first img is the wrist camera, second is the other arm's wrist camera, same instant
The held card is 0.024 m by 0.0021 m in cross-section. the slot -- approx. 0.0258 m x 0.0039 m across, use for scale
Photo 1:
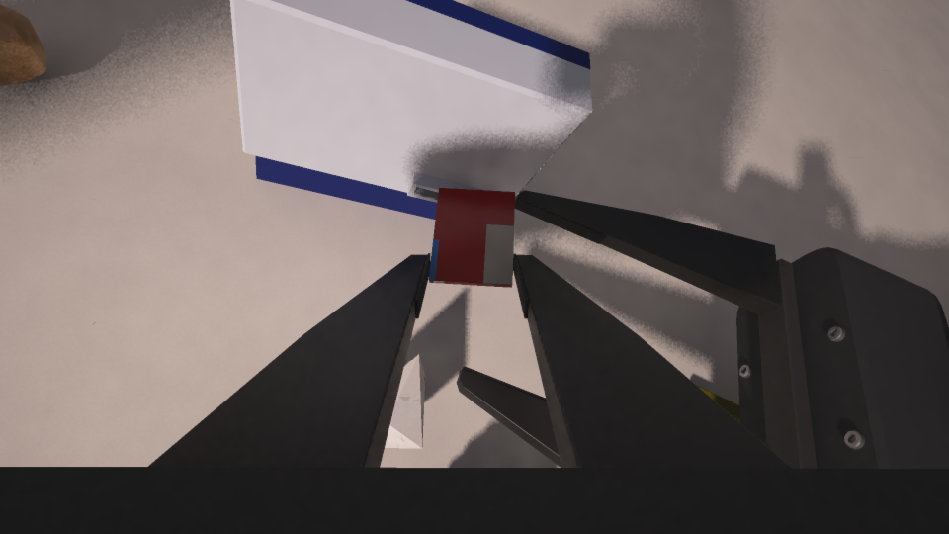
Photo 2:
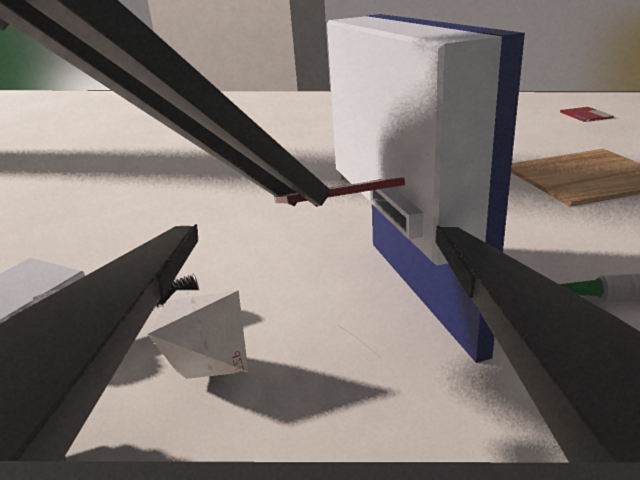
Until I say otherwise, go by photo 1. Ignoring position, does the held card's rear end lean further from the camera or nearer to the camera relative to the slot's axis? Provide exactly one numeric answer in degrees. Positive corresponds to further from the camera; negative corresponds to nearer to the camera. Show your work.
Leading end at (477, 191)
30 mm back along its center line: (470, 277)
If it were straight, that would be at (472, 278)
The difference has a component of 0.8 px nearer to the camera
At about 1.35 px/mm, that's 0.8 / 1.35 = 0.6 mm
Its rear end leans asin(0.6 / 30) = 1° that way, so its leading end points further from the camera
=> -1

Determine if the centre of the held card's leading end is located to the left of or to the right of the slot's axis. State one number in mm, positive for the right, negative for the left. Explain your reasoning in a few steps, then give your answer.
Leading end at (477, 191), slot at (453, 200)
Gap along the axis ≈ 1.4 mm
Pushed straight in, it lands at (477, 187)
Its miss has a component of 23.1 px to the right
Scale that way ≈ 3.08 px/mm
Offset = 23.1 / 3.08 = 7.5 mm
=> +7.5

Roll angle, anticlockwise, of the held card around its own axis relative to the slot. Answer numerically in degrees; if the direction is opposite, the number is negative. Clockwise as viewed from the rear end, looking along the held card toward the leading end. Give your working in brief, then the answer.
Across its leading end, its midline runs from (439, 189) to (514, 193)
Matched to the slot, that would run from (440, 181) to (511, 200)
So it's rolled about 21° anticlockwise
=> +21

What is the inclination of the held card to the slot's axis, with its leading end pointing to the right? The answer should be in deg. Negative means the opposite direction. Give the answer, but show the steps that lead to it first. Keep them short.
Leading end at (477, 191)
30 mm back along its center line: (470, 277)
If it were straight, that would be at (472, 278)
The difference has a component of 2.1 px to the left
At about 3.45 px/mm, that's 2.1 / 3.45 = 0.6 mm
Its rear end leans asin(0.6 / 30) = 1° that way, so its leading end points to the right
=> +1

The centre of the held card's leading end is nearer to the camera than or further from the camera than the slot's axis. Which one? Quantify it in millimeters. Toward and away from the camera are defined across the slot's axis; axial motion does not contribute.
Nearer, 8.2 mm

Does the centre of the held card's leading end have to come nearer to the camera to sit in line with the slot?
No
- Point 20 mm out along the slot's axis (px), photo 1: (449, 254)
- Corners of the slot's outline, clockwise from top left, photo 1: (417, 187), (491, 206), (486, 211), (414, 193)
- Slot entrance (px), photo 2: (387, 208)
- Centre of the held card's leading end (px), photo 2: (389, 182)
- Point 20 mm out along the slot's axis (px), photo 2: (325, 220)
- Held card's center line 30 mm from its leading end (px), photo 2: (287, 198)
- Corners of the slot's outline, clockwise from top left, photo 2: (371, 188), (406, 218), (406, 231), (372, 199)
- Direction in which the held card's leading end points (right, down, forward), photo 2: [0.96, -0.17, 0.21]
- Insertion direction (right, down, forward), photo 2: [0.96, -0.19, 0.22]
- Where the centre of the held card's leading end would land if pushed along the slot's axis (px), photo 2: (393, 181)
